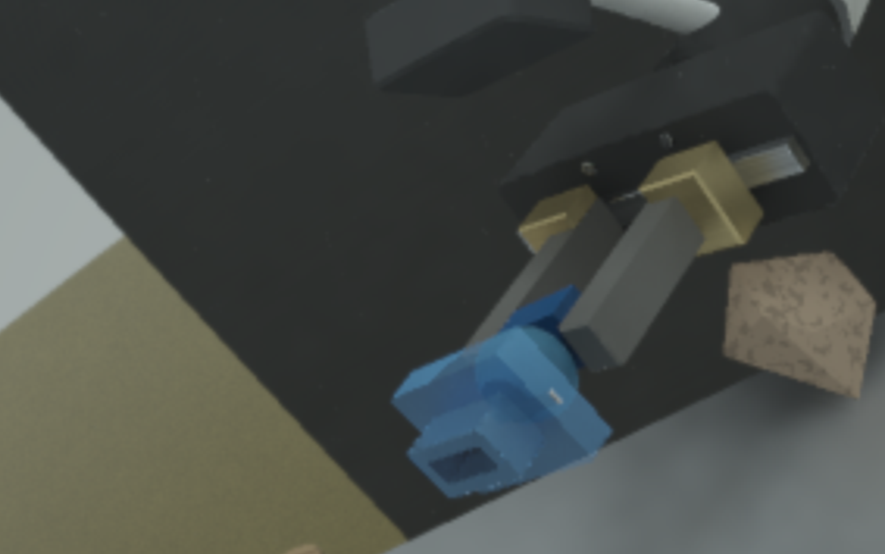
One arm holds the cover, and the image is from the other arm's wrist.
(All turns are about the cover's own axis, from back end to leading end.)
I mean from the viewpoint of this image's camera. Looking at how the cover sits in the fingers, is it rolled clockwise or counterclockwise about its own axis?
counterclockwise
